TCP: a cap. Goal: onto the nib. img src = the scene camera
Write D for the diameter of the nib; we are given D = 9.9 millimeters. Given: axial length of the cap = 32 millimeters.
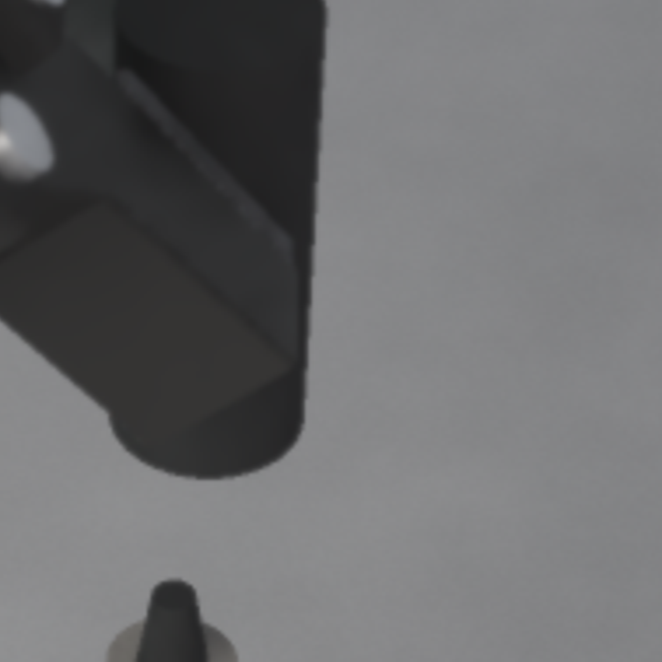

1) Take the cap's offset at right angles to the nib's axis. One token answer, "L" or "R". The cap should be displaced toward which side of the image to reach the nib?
L
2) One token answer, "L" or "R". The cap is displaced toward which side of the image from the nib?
R
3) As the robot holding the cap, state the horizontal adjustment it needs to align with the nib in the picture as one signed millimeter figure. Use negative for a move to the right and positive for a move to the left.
+1.7 mm
